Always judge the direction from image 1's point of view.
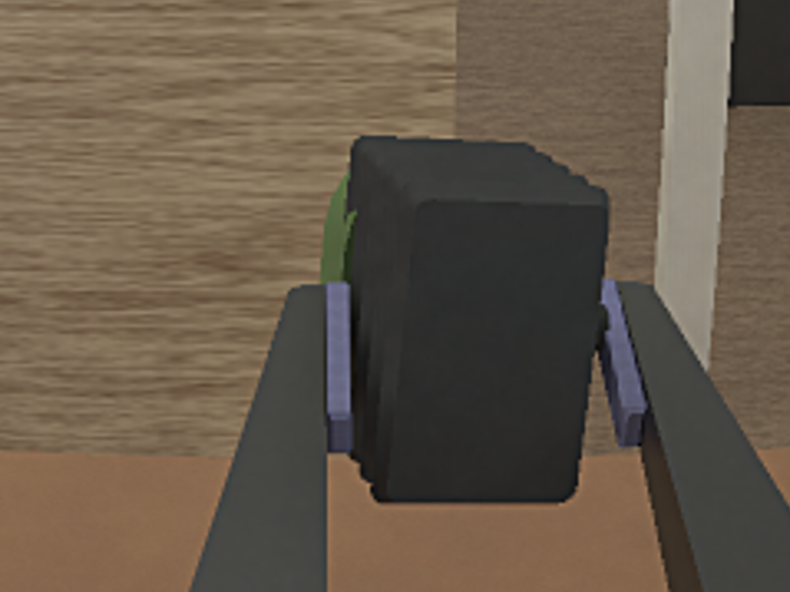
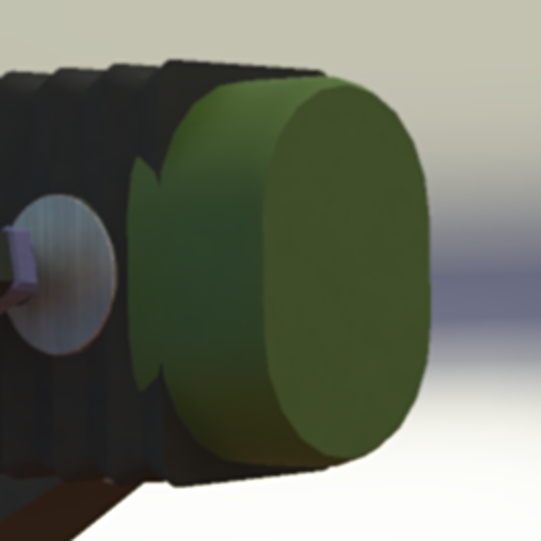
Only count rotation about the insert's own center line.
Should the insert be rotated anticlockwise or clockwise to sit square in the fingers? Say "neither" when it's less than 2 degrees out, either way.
Anticlockwise

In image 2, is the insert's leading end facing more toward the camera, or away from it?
Toward
